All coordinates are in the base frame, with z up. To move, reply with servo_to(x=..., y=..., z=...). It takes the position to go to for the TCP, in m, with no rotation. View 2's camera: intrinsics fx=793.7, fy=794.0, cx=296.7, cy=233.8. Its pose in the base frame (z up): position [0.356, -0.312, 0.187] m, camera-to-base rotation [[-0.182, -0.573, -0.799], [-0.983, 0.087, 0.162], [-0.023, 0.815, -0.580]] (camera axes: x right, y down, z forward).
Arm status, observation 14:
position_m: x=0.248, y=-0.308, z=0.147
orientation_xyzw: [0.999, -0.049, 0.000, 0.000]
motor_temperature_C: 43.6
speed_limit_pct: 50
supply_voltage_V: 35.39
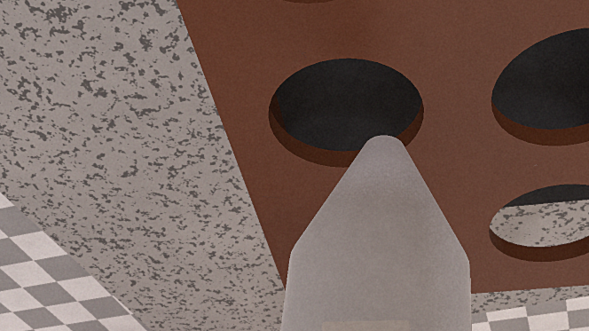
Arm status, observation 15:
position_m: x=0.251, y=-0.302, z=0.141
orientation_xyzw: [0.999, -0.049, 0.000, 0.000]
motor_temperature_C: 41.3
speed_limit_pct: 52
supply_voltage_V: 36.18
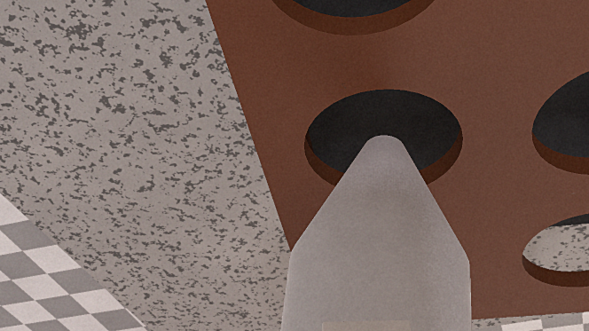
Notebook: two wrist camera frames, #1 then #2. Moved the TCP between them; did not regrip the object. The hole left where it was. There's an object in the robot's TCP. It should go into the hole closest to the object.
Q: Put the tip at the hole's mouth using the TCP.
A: servo_to(x=0.246, y=-0.301, z=0.136)
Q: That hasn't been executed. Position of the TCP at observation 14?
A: x=0.248, y=-0.308, z=0.147
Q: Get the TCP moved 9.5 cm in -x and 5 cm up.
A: servo_to(x=0.156, y=-0.302, z=0.191)
